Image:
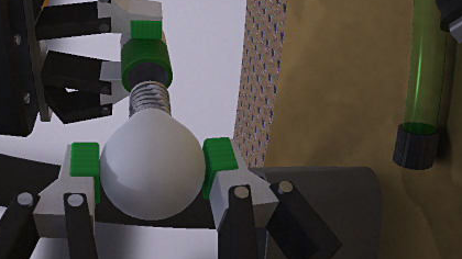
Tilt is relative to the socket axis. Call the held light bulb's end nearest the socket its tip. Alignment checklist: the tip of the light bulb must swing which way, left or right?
left
